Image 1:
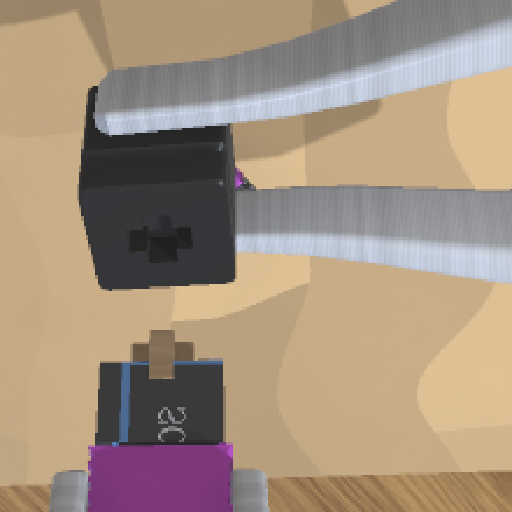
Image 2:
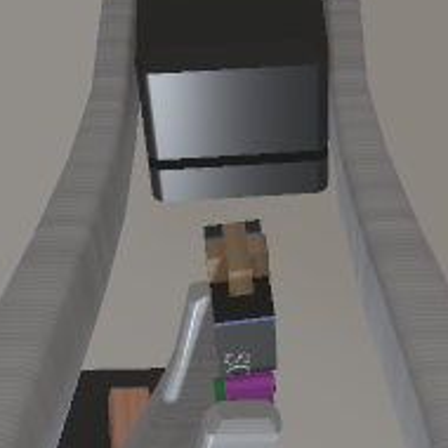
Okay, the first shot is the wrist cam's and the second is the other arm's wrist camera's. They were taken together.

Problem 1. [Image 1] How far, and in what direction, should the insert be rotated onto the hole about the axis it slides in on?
4 degrees counterclockwise

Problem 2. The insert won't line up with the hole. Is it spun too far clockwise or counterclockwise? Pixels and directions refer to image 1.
It's spun 4° too far clockwise.

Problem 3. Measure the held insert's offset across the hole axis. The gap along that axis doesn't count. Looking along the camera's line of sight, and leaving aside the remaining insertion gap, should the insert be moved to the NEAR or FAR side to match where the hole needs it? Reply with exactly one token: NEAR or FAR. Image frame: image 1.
FAR

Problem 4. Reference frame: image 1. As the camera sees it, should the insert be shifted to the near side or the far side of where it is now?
the far side

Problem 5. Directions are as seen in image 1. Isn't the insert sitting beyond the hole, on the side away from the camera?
No

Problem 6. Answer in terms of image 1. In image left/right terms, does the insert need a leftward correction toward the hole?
Yes

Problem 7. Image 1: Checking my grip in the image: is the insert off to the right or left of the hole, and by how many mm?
Right, 1 mm
